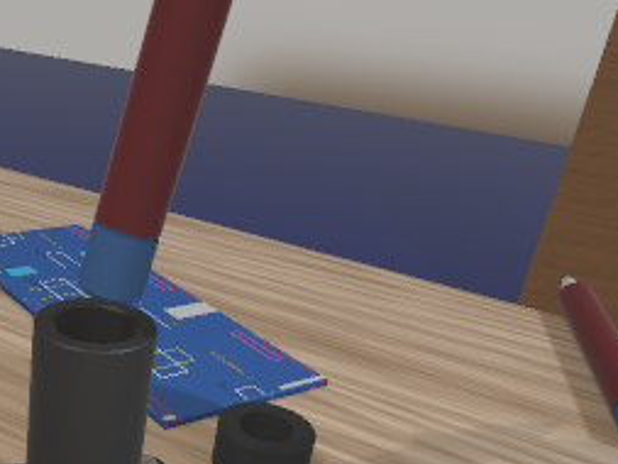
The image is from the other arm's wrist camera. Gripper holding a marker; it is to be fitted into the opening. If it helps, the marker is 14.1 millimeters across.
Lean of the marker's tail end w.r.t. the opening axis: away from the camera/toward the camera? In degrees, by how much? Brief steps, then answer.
If it were straight, the marker would be seen about 67° from end-on
It's seen about 73° from end-on
Its tail end leans 73 - 67 = 6° away from the camera, so its leading end points toward the camera
=> 6° away
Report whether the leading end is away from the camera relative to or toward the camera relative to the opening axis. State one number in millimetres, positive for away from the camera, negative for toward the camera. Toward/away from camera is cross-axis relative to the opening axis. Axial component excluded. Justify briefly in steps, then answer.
Leading end at (108, 293), opening at (95, 322)
Gap along the axis ≈ 8.6 mm
Pushed straight in, it lands at (104, 329)
Its miss has a component of 6.2 px toward the camera
Scale that way ≈ 1.99 px/mm
Offset = 6.2 / 1.99 = 3.1 mm
=> -3.1
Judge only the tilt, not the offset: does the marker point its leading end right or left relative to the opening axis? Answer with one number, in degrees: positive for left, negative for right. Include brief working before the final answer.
Leading end at (108, 293)
50 mm back along its center line: (179, 48)
If it were straight, that would be at (131, 42)
The difference has a component of 48.6 px right
At about 5.4 px/mm, that's 48.6 / 5.4 = 9.0 mm
Its tail end leans asin(9.0 / 50) = 10° that way, so its leading end points left
=> 10
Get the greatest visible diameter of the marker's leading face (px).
57
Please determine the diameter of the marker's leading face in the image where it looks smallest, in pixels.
17
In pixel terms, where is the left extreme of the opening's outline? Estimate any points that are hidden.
(52, 319)
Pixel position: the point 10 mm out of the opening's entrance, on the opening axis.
(99, 280)
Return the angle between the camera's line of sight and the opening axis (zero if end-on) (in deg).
65
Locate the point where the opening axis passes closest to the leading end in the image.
(98, 286)
